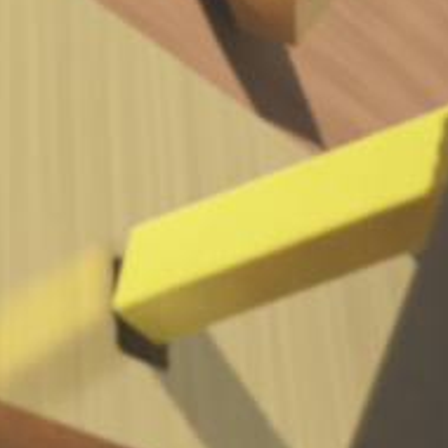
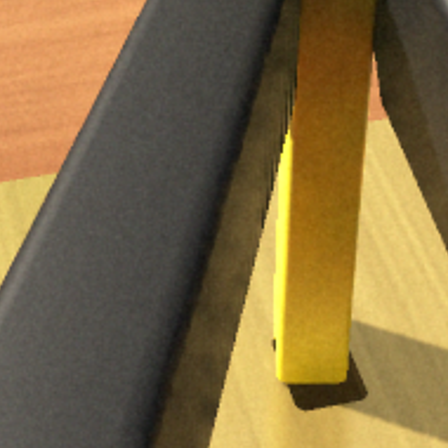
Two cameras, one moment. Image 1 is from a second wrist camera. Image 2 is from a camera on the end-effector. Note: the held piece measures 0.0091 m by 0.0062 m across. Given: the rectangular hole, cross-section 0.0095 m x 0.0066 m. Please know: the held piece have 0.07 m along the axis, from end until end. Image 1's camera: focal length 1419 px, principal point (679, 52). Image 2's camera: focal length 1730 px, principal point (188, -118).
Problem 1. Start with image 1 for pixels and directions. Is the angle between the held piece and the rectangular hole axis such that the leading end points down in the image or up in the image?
Up
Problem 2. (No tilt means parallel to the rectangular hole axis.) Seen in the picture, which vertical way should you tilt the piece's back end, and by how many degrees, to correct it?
Up, 5°
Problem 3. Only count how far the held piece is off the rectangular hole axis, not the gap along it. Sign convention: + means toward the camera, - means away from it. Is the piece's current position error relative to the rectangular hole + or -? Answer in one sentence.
The error is -.
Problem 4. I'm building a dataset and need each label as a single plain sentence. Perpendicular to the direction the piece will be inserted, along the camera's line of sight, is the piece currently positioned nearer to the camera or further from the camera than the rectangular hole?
It is positioned further from the camera.
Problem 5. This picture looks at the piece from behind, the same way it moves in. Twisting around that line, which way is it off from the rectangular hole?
Clockwise.
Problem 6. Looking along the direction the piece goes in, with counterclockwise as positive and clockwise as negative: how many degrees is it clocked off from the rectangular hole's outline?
-13°
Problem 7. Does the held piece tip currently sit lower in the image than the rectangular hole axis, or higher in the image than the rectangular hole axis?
Higher
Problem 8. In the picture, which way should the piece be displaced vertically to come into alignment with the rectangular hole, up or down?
Down
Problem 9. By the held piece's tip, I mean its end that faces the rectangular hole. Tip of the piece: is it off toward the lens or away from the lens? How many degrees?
Away from the lens, 4°
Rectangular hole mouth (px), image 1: (140, 313)
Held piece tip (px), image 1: (144, 286)
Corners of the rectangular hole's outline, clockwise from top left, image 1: (111, 252), (163, 279), (170, 375), (116, 351)
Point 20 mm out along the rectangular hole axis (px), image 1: (339, 215)
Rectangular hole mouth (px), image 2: (318, 367)
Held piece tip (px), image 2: (309, 344)
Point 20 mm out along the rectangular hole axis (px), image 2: (321, 193)
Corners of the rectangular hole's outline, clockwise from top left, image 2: (269, 336), (338, 323), (370, 398), (297, 412)
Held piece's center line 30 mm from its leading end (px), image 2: (324, 101)
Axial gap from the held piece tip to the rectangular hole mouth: 0.0007 m
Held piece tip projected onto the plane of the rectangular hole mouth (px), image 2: (309, 349)
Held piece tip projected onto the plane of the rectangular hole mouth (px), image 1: (137, 289)
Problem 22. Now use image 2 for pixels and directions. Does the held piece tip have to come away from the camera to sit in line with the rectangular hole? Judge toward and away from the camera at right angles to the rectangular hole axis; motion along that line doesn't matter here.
No
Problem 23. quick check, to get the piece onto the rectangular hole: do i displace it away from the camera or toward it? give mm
toward the camera, 2.1 mm
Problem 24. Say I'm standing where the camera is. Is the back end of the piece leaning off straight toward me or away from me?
Toward
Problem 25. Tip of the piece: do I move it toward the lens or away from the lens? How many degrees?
Toward the lens, 6°
